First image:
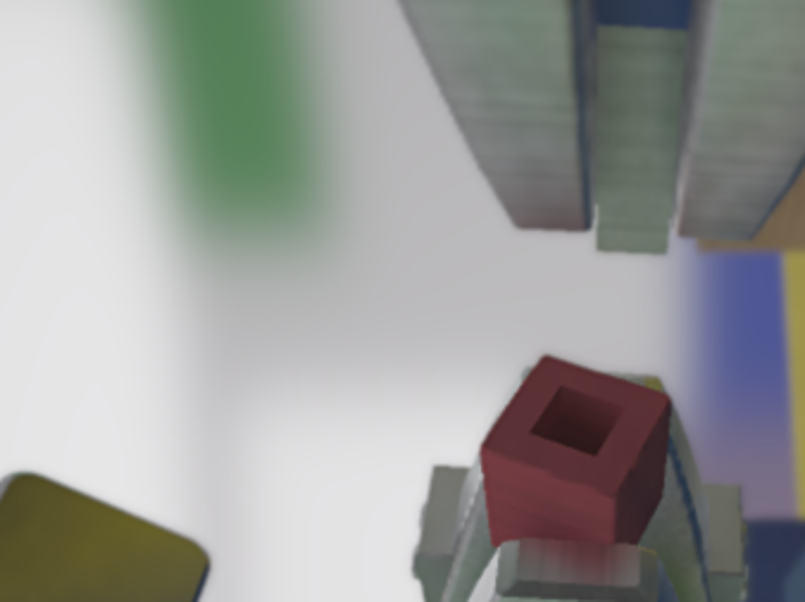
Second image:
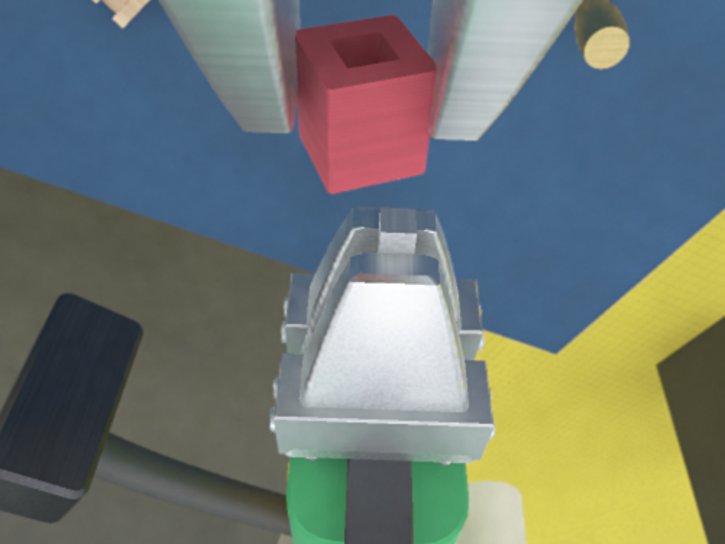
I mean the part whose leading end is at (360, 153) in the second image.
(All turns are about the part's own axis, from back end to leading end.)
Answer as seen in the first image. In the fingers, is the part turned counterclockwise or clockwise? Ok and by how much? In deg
22° clockwise
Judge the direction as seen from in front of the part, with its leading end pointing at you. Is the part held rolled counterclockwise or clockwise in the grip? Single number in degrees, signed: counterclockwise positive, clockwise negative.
-22
